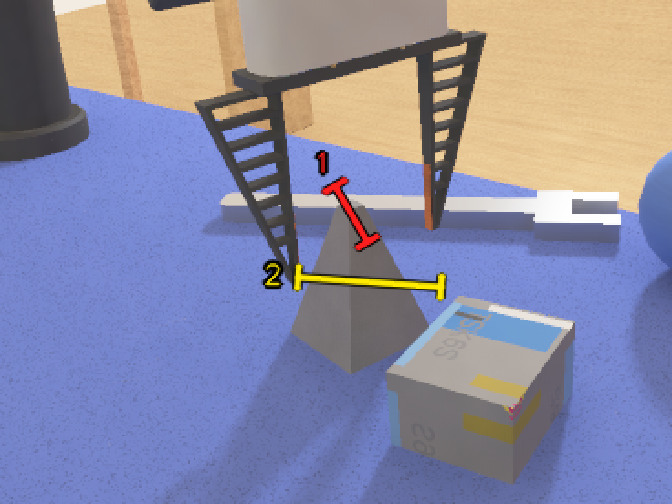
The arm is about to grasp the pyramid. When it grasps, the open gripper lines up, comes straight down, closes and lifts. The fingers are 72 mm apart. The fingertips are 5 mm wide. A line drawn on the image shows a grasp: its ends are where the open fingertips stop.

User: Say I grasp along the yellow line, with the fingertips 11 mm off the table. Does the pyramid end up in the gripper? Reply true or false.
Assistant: false
